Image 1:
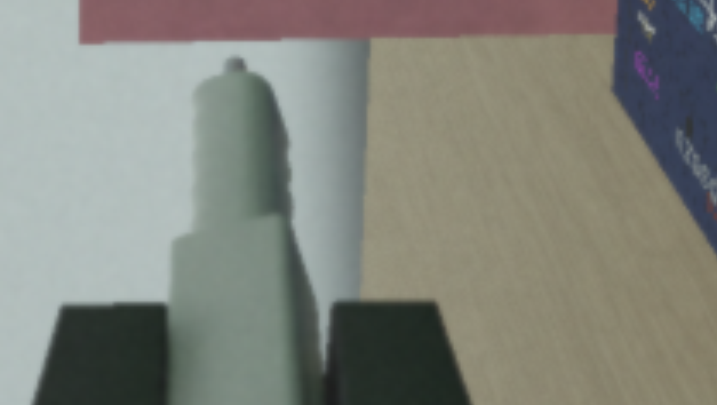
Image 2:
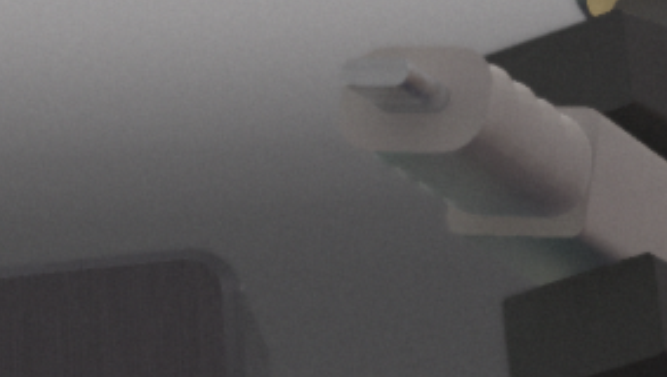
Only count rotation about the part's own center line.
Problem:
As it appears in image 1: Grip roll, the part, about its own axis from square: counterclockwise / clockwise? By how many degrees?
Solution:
counterclockwise, 17°

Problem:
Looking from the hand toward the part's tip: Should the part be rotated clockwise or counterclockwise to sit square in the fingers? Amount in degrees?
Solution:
clockwise, 17°

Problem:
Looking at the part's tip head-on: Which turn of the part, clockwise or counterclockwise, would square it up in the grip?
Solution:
counterclockwise
